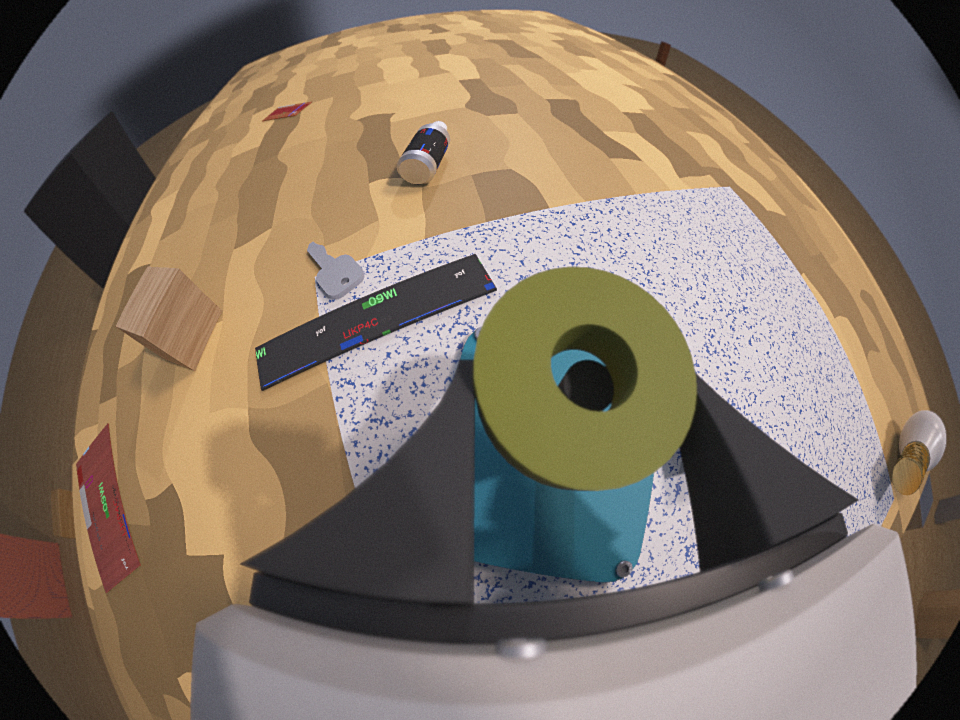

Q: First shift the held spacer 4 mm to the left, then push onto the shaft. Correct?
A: Not yet. That move goes the wrong way. Swing the held spacer's back end 2° toward the top of the picture, pivoting on its lower end. Shift the held spacer 4 mm to the right. Then guide it straight on.
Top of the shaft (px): (590, 385)
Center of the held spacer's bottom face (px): (577, 386)
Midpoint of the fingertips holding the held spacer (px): (578, 365)
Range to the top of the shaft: 7.8 cm
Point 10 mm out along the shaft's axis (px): (605, 368)
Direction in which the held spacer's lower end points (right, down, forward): [0.00, 0.36, 0.93]
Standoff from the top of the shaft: 3 mm
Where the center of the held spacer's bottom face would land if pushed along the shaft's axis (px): (574, 390)
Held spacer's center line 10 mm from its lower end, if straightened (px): (591, 368)
